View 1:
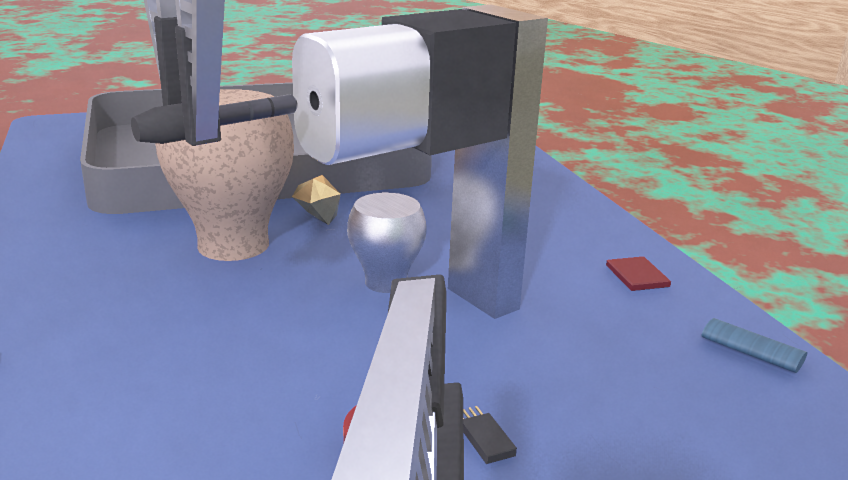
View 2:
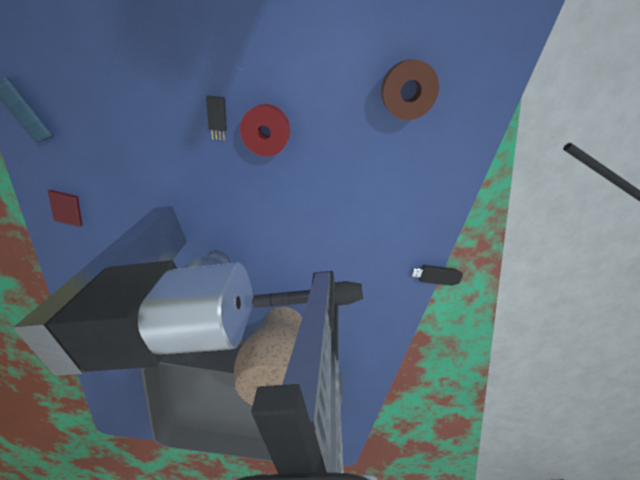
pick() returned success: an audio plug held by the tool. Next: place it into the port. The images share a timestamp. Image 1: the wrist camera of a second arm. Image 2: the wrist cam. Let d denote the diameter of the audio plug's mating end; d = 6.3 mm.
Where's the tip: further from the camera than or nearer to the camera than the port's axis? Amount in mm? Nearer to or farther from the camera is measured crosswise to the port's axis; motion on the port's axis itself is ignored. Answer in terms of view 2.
0.0 mm
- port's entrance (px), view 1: (314, 100)
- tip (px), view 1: (294, 103)
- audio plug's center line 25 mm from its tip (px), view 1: (224, 114)
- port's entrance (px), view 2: (238, 302)
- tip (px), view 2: (253, 301)
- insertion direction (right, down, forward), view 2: [-0.99, 0.10, 0.11]
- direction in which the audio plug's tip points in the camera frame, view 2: [-0.99, 0.11, 0.11]
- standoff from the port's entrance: 7.6 mm
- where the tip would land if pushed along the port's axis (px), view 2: (238, 302)
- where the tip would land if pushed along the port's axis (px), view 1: (314, 100)
